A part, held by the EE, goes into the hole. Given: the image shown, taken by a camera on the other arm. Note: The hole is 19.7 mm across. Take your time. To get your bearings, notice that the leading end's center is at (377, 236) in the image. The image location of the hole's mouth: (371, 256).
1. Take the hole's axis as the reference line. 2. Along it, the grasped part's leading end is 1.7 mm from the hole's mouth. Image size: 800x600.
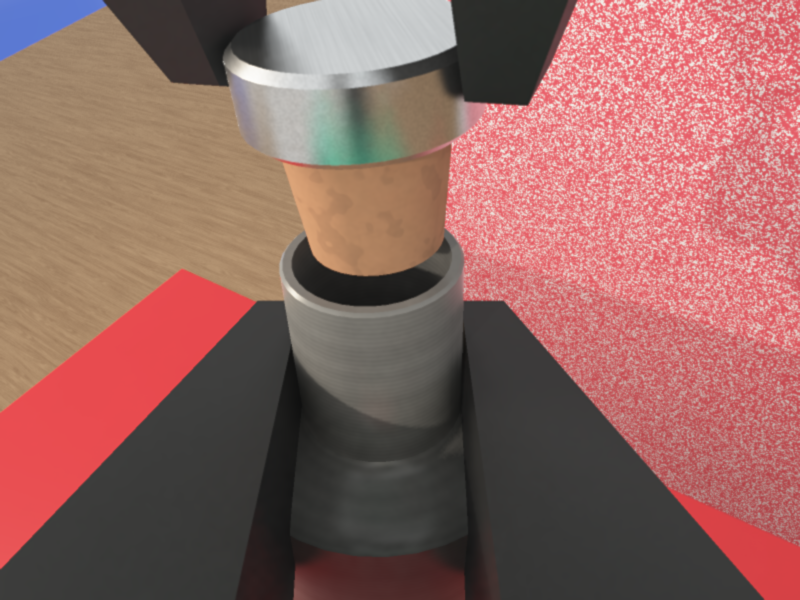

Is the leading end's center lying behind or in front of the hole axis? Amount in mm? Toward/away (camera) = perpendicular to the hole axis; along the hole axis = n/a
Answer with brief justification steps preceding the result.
Leading end at (377, 236), hole at (371, 256)
Gap along the axis ≈ 1.7 mm
Pushed straight in, it lands at (377, 248)
Its miss has a component of 7.6 px away from the viewer
Scale that way ≈ 4.6 px/mm
Offset = 7.6 / 4.6 = 1.7 mm
Answer: behind, 1.7 mm
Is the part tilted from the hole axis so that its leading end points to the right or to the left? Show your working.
Leading end at (377, 236)
20 mm back along its center line: (358, 78)
If it were straight, that would be at (366, 79)
The difference has a component of 8.1 px to the left
At about 9.4 px/mm, that's 8.1 / 9.4 = 0.9 mm
Its tail end leans asin(0.9 / 20) = 3° that way, so its leading end points to the right
Answer: right
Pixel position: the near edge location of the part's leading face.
(380, 275)
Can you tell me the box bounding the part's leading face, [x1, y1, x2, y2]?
[310, 202, 443, 275]
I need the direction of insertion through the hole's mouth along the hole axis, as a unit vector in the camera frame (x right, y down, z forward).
[0.04, 0.78, 0.62]
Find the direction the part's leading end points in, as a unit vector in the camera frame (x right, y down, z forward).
[0.08, 0.79, 0.61]
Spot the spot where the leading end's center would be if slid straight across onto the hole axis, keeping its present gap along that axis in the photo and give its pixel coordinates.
(370, 244)
